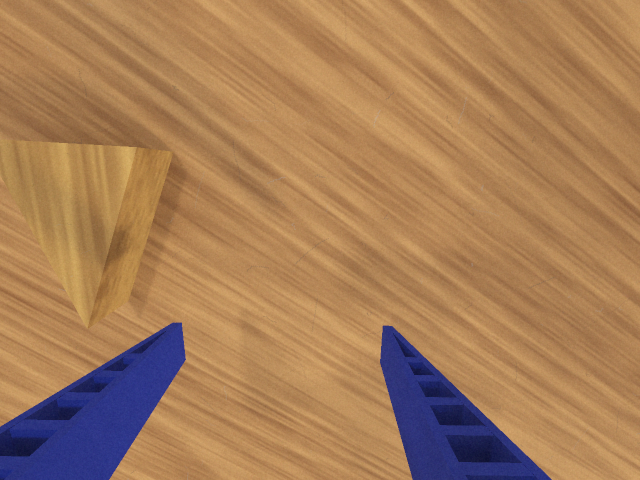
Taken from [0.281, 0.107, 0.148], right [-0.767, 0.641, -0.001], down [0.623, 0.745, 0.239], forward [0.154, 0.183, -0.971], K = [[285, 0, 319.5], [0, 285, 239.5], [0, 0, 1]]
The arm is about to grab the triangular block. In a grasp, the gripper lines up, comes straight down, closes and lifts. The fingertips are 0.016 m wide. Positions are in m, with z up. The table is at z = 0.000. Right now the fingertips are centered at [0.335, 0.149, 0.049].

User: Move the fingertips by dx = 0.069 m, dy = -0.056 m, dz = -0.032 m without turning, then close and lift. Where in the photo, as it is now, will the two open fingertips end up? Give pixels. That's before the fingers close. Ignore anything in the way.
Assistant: [36, 307] and [191, 309]

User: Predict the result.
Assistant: It's held firmly, and lifts cleanly.

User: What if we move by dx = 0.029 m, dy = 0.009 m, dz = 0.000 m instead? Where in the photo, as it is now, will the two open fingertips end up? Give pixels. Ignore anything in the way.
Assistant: [151, 395] and [338, 397]

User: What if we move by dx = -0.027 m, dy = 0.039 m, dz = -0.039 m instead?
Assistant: [304, 320] and [450, 322]

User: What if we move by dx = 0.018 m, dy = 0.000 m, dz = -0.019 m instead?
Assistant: [175, 339] and [341, 341]

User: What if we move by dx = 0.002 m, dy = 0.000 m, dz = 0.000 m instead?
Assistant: [180, 344] and [377, 347]

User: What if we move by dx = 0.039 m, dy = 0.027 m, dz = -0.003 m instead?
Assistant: [170, 428] and [346, 430]

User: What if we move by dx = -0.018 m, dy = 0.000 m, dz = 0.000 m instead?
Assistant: [215, 315] and [417, 318]

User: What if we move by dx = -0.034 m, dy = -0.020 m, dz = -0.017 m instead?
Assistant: [223, 240] and [408, 243]
